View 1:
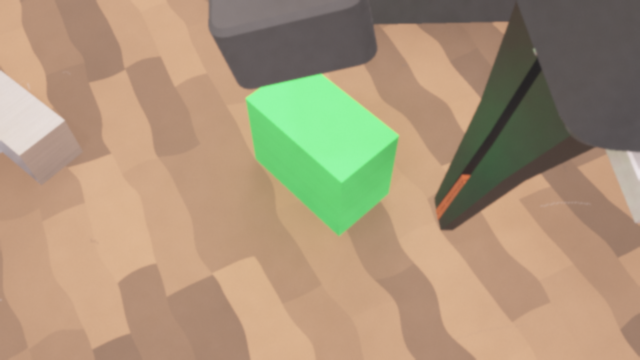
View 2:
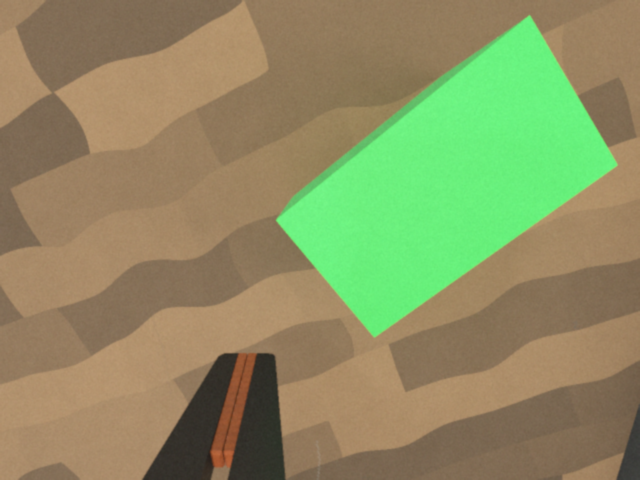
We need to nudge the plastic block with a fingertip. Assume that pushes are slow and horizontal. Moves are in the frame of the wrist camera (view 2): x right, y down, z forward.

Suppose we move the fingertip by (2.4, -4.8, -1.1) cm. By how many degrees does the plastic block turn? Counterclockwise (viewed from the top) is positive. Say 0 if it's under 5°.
-21

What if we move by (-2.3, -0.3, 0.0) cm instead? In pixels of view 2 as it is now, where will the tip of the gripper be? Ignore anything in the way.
(157, 345)

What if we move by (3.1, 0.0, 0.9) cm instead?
(364, 347)

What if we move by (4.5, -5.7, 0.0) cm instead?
(424, 136)
